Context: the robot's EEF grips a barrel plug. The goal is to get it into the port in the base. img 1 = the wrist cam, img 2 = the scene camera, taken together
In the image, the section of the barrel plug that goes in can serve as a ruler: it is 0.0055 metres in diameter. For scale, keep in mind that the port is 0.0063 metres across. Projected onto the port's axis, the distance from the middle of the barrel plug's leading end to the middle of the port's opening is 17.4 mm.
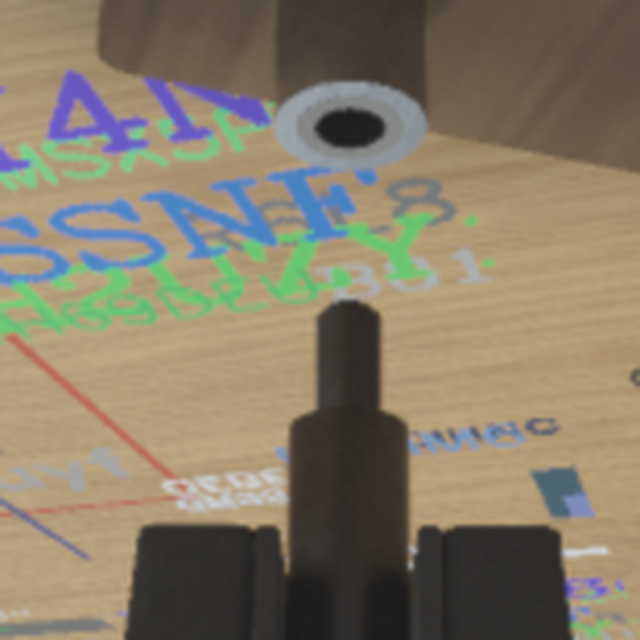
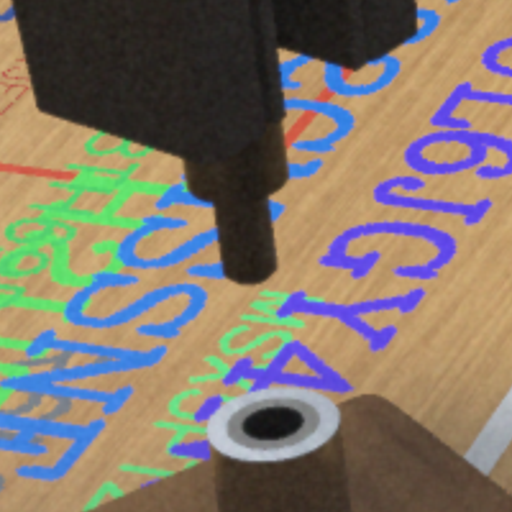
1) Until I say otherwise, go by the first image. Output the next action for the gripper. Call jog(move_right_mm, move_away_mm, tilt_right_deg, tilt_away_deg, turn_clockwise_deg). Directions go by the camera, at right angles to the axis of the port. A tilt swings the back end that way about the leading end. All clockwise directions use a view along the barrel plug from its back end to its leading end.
jog(0.0, -0.2, 0, 0, 0)
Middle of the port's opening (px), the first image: (350, 128)
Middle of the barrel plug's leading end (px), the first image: (349, 309)
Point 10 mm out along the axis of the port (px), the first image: (349, 230)
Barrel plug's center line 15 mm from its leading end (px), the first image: (348, 475)
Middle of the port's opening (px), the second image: (273, 423)
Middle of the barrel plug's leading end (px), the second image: (251, 275)
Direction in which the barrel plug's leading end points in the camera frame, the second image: [0.05, 0.84, 0.54]
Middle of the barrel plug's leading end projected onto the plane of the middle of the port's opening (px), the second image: (271, 423)
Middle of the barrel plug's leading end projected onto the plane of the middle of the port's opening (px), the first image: (350, 129)
